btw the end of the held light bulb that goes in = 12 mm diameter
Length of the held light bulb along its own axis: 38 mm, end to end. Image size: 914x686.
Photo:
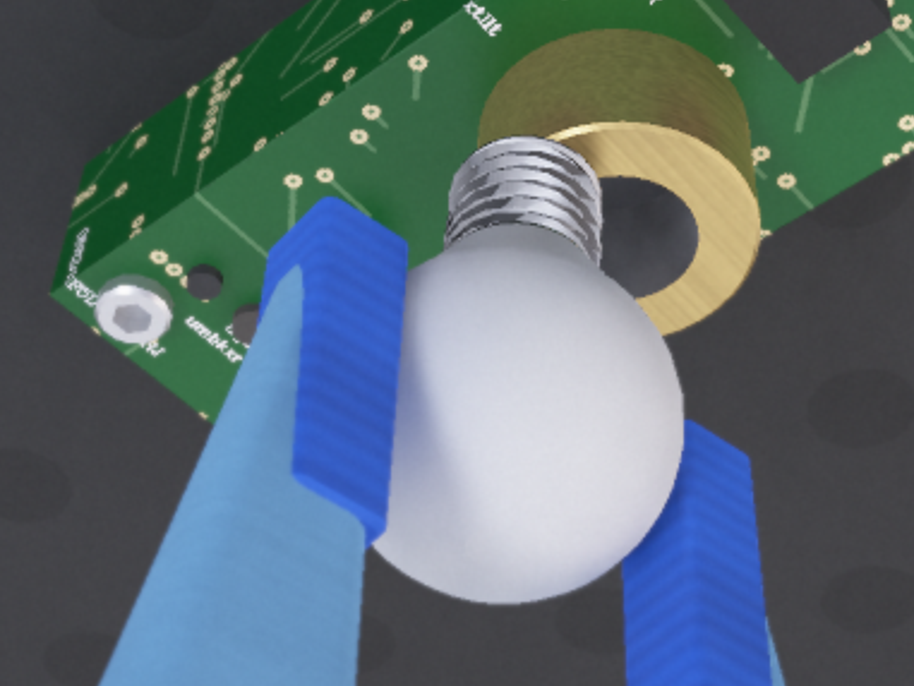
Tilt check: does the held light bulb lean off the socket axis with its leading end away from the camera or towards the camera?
Away

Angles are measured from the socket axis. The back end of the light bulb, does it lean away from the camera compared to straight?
No

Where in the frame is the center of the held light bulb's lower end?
[527, 195]

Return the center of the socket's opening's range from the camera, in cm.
16.8 cm

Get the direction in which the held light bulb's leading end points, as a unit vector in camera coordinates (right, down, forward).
[0.07, -0.60, 0.80]

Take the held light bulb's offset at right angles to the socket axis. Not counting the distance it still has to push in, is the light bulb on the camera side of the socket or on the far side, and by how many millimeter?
On the camera side, 6 mm.

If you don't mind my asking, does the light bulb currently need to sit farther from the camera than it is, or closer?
farther

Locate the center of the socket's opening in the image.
[617, 240]

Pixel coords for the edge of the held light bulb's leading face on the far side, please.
[528, 254]

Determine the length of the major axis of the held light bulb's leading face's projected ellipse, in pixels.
149 px

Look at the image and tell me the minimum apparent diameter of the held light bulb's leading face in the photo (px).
121 px

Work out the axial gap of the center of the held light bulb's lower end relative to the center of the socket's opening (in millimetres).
2 mm

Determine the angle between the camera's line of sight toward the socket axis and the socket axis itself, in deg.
40 deg

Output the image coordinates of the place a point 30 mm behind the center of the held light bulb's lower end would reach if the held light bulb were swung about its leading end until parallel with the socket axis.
[524, 477]

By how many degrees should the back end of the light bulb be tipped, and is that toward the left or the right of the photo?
3°, toward the right.

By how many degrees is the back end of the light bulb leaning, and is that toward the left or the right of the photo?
3°, toward the left.

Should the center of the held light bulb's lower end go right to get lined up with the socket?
Yes

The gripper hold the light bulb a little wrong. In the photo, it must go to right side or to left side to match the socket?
Right side

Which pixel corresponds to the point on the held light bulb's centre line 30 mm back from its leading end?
[500, 458]

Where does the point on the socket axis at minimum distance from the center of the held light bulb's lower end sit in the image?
[617, 254]

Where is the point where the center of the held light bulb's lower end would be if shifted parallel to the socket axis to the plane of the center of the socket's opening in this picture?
[527, 180]
